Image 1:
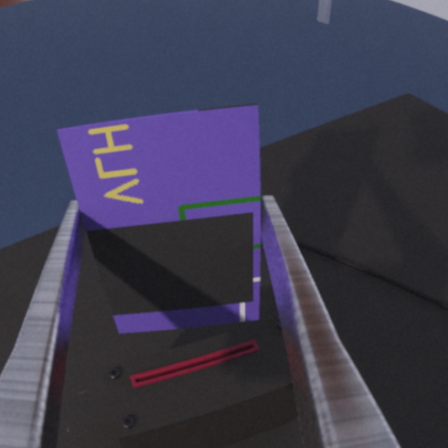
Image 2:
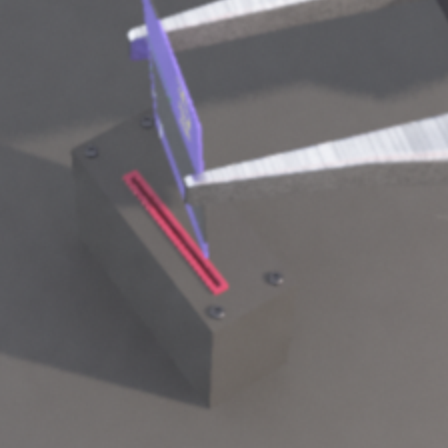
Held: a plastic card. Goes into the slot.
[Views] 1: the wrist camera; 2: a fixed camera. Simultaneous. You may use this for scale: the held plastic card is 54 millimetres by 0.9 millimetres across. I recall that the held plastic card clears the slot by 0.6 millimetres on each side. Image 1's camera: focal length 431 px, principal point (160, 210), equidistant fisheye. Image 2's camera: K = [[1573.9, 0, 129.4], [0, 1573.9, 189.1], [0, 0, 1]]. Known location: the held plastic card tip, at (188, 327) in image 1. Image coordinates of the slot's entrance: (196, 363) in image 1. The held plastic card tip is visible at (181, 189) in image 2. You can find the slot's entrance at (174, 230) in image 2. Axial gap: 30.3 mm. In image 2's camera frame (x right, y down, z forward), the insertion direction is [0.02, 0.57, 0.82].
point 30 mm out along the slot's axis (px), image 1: (198, 324)
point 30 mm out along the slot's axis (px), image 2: (174, 181)
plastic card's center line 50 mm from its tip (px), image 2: (175, 113)
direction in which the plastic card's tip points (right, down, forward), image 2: [0.07, 0.46, 0.88]
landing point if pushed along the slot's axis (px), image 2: (180, 238)
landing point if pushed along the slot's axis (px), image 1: (187, 365)
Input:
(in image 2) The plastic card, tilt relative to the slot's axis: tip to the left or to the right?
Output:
right
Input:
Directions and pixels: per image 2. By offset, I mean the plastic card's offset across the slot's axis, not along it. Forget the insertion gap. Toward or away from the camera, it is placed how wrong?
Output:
Too much toward the camera
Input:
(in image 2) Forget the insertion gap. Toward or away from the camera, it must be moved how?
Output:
Away from the camera
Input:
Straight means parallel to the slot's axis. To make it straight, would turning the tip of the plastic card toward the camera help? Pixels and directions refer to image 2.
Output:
Yes
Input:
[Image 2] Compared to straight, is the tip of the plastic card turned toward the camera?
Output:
No
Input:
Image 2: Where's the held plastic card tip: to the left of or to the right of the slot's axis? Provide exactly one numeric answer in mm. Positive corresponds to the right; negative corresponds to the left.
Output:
2.2
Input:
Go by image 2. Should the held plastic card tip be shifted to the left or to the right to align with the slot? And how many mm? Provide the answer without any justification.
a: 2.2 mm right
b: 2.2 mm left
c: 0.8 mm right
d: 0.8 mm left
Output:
b
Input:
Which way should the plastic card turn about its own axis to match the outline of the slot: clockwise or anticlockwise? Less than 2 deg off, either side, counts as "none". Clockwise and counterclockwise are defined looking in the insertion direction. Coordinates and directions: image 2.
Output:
anticlockwise
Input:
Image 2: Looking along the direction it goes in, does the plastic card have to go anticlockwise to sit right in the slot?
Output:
Yes
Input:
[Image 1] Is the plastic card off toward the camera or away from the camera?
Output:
toward the camera
